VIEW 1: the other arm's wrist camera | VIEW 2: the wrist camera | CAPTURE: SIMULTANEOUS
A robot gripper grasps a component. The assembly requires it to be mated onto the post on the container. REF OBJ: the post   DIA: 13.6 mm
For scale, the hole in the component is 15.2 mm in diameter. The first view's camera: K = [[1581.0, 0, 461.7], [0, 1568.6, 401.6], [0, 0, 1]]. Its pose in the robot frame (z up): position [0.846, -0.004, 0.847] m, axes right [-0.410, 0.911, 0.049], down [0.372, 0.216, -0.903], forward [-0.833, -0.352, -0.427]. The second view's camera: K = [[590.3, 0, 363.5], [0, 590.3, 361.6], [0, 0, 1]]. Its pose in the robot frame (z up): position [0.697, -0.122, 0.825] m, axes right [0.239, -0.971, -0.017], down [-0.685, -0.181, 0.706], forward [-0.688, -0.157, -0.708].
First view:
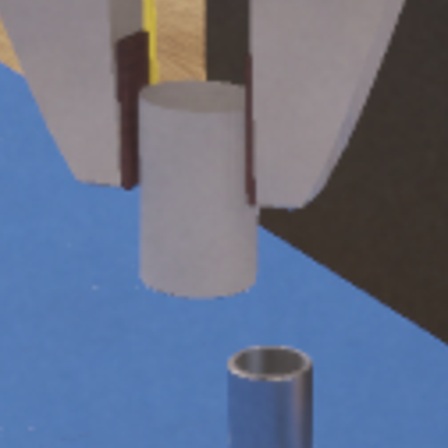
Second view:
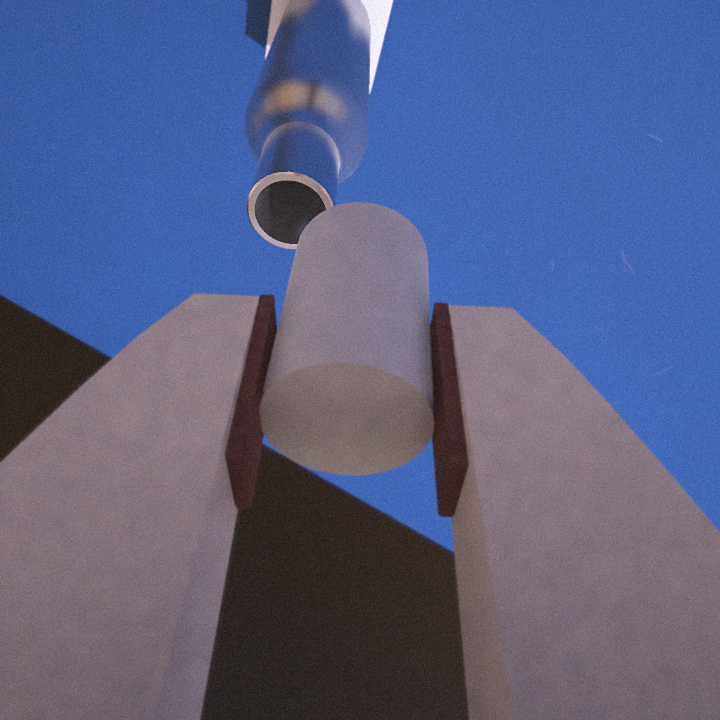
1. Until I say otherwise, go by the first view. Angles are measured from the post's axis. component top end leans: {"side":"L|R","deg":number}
{"side":"R","deg":2}

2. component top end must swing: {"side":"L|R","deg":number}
{"side":"L","deg":2}
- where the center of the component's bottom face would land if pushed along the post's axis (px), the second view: (363, 208)
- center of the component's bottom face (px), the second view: (361, 259)
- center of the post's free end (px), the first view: (270, 361)
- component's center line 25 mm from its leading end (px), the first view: (200, 122)
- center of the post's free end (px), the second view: (290, 213)
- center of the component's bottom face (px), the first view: (198, 277)

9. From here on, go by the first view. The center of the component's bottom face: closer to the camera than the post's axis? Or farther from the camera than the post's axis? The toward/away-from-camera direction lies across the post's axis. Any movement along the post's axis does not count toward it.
farther

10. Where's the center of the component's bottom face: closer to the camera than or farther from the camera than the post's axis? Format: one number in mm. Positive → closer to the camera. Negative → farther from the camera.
-3

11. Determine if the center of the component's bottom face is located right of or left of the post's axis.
left
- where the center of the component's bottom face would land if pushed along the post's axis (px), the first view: (200, 355)
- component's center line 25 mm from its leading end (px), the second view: (348, 395)

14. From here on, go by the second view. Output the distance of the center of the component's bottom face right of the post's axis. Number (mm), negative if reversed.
11

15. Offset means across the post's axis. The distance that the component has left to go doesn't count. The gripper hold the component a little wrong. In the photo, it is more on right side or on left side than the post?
Right side
